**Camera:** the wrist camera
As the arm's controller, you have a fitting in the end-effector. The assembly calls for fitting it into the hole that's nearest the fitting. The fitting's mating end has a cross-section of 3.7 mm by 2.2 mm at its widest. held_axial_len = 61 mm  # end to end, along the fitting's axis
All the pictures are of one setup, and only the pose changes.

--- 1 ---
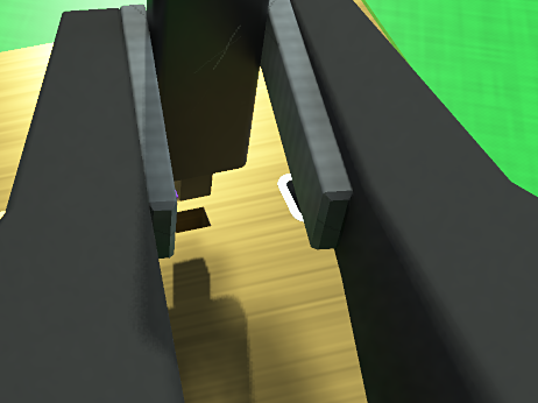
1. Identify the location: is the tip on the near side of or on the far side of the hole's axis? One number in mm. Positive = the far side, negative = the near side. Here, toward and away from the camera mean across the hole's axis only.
0.1
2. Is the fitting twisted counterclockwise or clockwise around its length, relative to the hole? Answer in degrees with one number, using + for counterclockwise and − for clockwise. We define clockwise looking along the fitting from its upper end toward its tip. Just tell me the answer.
0
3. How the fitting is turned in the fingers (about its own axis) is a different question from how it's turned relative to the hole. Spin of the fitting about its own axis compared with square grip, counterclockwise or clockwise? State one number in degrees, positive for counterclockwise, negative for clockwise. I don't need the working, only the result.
10
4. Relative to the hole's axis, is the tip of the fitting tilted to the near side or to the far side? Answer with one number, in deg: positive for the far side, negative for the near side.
0
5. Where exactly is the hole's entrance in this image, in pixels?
[190, 219]
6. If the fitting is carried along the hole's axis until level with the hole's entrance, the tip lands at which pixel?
[189, 218]
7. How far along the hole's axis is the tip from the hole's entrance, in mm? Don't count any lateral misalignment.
5.4 mm

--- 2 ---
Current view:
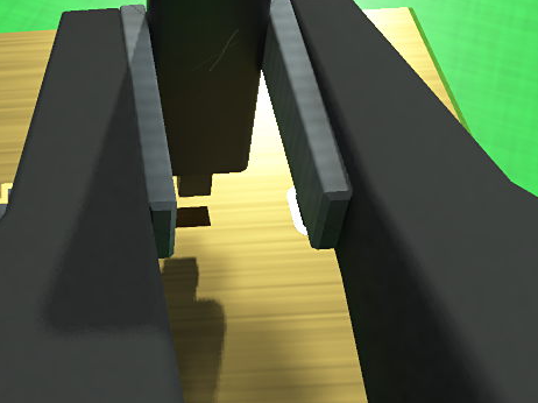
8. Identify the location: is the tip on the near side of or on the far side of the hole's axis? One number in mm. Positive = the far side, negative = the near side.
0.0
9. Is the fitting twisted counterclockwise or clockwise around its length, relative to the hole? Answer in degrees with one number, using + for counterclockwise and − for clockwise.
0
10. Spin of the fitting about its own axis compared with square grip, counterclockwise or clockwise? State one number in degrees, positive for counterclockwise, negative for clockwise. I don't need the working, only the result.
0
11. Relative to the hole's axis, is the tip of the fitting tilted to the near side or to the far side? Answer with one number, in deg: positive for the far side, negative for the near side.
0
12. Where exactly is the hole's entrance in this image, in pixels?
[191, 216]
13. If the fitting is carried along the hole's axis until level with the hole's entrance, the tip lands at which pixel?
[190, 217]
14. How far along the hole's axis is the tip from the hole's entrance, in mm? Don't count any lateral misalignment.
5.5 mm
